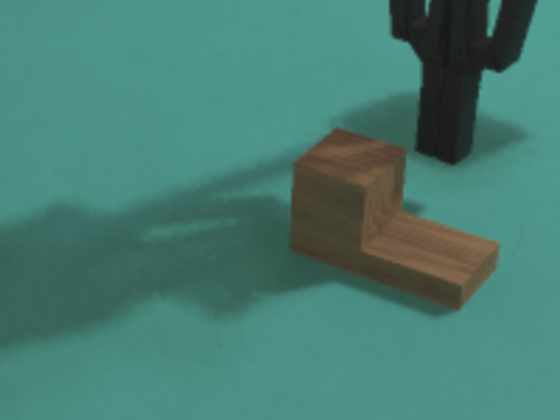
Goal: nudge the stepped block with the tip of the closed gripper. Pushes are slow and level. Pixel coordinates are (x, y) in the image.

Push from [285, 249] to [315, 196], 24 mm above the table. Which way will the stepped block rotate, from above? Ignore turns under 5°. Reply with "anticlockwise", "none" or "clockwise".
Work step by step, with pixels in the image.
In the image, it goes mostly up.
The center of mass is at [370, 217]. Projected to the push's height, it's at [372, 199].
The push's line passes left of the center of mass.
Pushing up, left of the center of mass, turns it clockwise.
Answer: clockwise
